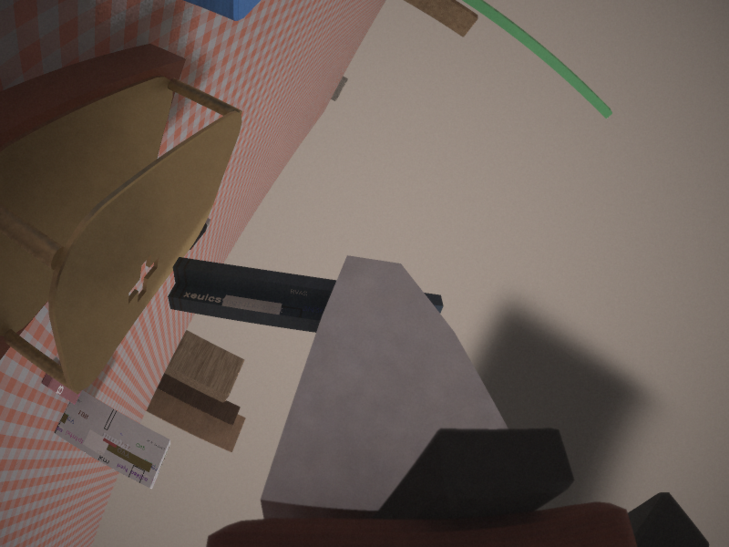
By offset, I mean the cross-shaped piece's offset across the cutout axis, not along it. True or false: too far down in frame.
False
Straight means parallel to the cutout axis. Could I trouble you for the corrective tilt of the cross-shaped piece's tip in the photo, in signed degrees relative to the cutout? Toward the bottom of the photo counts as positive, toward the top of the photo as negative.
-17°
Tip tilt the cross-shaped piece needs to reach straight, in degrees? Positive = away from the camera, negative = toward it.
-11°
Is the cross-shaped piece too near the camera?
No
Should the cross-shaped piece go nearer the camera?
Yes
